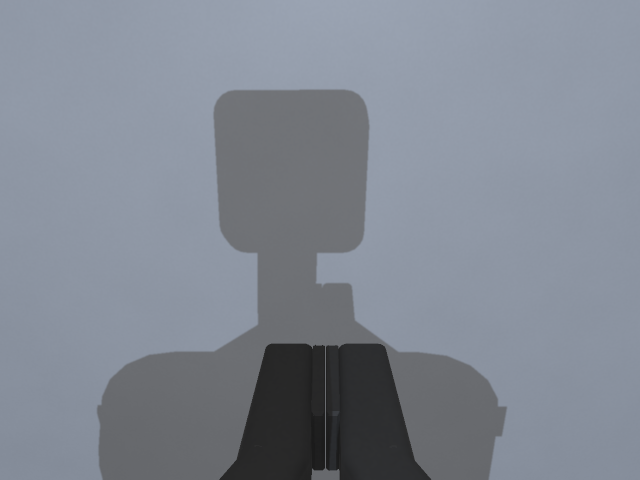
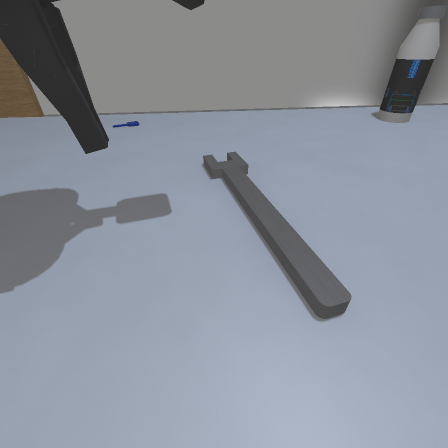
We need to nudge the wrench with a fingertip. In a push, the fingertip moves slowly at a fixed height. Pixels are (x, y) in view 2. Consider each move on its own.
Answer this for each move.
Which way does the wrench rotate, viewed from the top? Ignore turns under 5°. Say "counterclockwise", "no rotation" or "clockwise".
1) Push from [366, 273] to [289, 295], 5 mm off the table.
clockwise
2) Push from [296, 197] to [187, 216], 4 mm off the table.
clockwise
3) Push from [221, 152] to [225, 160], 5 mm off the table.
no rotation
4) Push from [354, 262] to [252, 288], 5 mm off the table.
clockwise
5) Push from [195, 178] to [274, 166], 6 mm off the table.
clockwise
